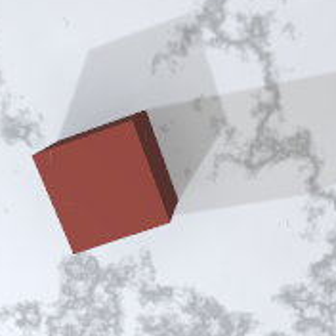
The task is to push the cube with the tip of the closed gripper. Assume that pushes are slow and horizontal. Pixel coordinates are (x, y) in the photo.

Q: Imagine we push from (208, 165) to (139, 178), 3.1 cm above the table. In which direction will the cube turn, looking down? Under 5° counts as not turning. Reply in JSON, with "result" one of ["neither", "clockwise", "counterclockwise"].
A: {"result": "neither"}
